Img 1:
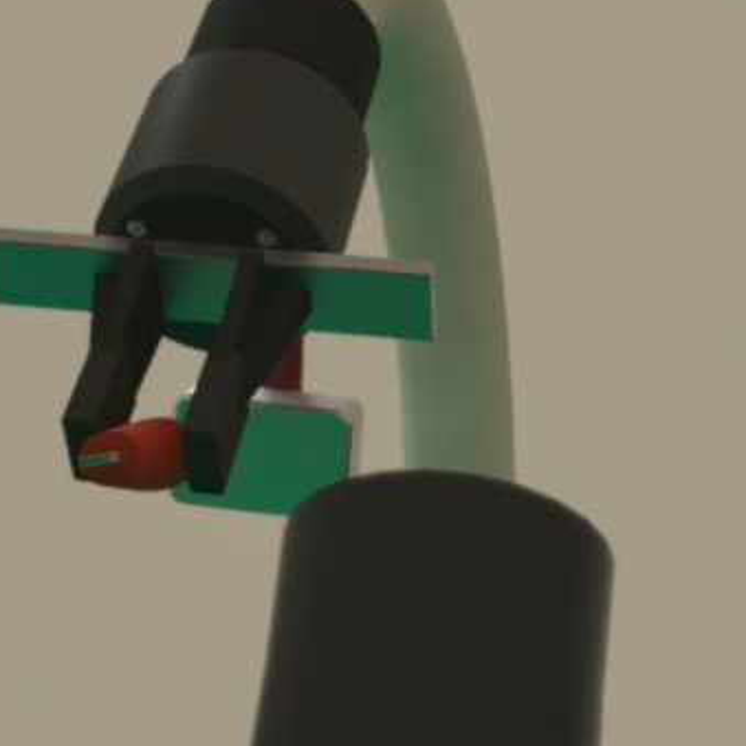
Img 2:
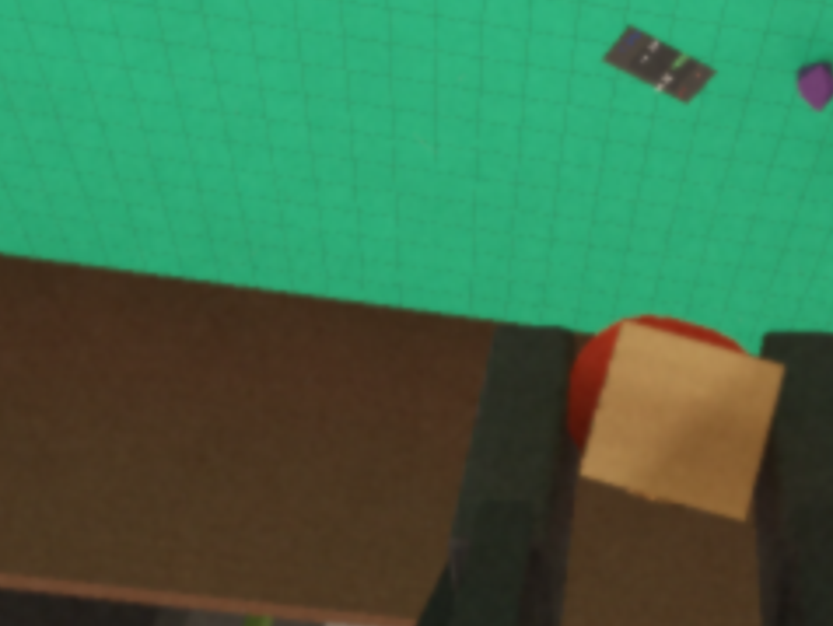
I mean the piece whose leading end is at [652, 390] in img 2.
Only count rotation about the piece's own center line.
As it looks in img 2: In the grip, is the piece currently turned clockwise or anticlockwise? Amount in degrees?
15° clockwise
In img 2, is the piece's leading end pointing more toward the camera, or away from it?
Away
